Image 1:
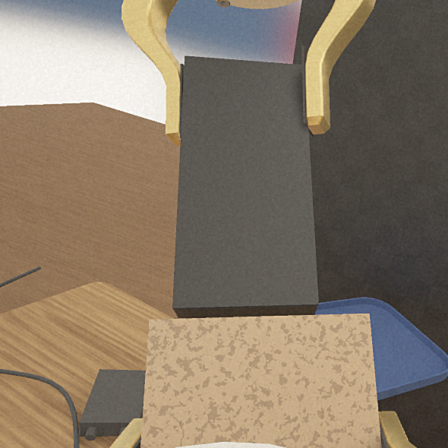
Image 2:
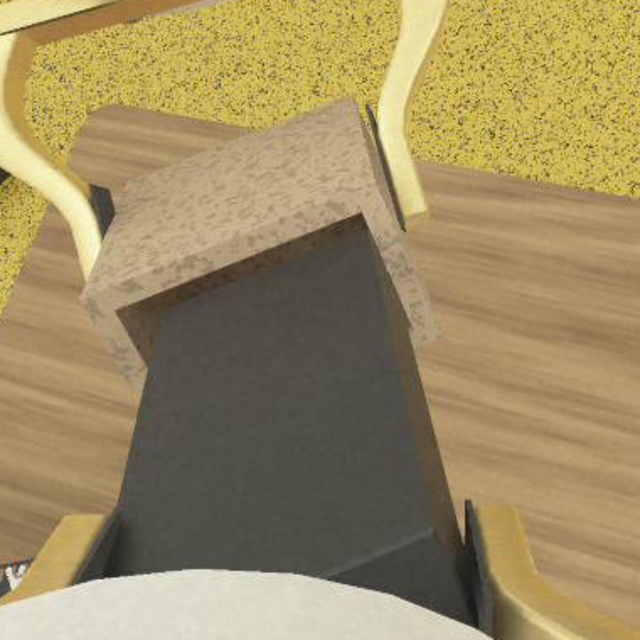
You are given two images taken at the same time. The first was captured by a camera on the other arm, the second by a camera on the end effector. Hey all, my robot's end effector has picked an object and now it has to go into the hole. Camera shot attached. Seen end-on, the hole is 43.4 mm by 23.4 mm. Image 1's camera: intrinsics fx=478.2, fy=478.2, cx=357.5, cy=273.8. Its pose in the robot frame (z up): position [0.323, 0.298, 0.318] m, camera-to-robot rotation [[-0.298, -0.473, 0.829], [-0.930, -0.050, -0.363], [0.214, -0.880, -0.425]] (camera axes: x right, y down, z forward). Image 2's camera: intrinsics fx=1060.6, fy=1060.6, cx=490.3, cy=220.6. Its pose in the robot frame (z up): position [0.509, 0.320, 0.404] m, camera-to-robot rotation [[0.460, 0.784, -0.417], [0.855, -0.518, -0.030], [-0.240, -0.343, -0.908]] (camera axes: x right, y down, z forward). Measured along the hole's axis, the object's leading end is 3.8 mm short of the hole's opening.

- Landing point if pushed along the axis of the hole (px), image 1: (248, 330)
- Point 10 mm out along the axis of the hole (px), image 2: (267, 346)
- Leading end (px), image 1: (248, 316)
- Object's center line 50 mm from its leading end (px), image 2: (287, 485)
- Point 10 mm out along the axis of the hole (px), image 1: (263, 296)
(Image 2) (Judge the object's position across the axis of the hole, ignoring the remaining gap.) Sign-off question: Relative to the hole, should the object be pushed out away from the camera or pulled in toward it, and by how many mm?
Out away from the camera, 3.8 mm
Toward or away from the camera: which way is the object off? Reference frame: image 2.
Toward the camera
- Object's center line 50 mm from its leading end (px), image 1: (247, 154)
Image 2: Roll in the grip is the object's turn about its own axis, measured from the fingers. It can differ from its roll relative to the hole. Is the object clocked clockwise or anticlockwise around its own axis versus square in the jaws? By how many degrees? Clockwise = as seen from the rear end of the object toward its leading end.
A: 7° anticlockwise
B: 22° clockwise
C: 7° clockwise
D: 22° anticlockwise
D
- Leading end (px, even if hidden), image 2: (284, 308)
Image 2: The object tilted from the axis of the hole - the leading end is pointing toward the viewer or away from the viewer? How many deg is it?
0°
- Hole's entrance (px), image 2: (267, 319)
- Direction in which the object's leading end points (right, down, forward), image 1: [0.08, 0.94, -0.34]
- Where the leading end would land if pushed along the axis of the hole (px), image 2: (284, 298)
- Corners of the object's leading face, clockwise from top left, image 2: (164, 311), (366, 230), (398, 305), (204, 384)
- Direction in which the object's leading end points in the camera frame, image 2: [-0.19, -0.36, 0.92]
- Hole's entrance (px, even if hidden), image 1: (263, 331)
